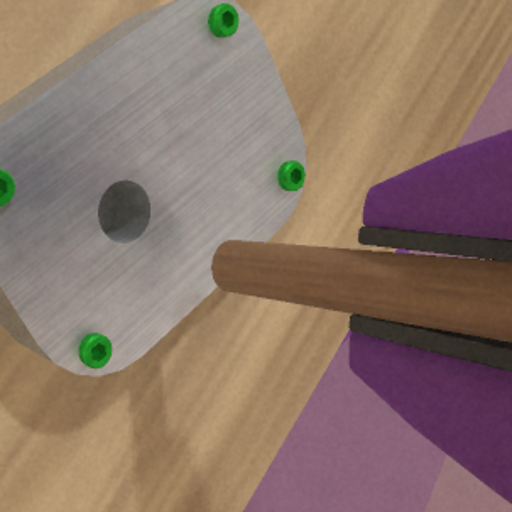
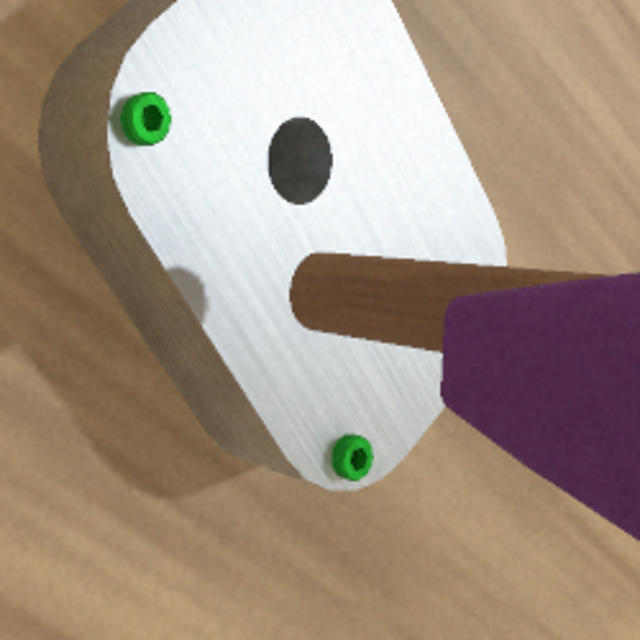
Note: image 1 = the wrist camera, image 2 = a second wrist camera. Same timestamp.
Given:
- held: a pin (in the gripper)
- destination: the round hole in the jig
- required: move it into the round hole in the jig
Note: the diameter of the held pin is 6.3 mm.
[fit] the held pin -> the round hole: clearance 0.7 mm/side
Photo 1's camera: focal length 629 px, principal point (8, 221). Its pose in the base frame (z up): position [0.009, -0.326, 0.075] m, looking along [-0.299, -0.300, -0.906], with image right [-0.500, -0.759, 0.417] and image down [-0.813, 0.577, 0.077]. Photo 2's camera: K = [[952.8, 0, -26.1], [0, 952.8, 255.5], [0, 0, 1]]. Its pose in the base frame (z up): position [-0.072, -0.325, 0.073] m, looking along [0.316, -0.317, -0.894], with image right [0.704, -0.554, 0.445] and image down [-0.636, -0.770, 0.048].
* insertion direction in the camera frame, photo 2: [-0.44, -0.05, 0.89]
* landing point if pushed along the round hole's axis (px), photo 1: (189, 257)
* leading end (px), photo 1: (231, 265)
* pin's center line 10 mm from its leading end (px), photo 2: (432, 305)
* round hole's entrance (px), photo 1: (125, 211)
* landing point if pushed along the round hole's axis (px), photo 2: (251, 284)
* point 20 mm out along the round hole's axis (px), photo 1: (249, 225)

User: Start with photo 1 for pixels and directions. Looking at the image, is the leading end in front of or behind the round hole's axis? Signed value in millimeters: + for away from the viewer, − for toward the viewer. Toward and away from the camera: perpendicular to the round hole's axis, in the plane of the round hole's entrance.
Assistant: 11

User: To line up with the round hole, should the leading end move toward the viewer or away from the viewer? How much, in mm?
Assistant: 11 mm toward

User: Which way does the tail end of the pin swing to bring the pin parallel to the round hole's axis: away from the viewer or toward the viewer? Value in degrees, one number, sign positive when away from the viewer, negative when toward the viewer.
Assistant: -1

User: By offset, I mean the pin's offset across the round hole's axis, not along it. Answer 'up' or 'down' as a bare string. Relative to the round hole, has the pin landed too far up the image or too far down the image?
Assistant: down
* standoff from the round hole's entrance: 7 mm
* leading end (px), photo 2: (317, 291)
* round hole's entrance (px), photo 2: (300, 160)
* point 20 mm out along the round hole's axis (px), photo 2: (518, 148)

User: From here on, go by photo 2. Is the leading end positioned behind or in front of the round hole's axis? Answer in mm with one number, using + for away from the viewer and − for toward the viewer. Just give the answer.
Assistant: -5

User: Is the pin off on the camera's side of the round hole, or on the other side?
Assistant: the camera's side
